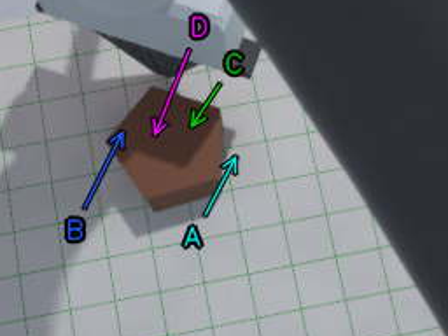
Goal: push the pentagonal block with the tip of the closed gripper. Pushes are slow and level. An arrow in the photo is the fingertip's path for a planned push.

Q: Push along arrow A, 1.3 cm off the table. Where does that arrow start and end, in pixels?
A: From (205, 215) to (235, 157)

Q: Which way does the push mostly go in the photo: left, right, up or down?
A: up

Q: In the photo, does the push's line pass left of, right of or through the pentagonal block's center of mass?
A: Right of it

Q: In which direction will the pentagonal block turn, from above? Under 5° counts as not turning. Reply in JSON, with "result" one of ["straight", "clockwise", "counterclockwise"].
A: {"result": "counterclockwise"}
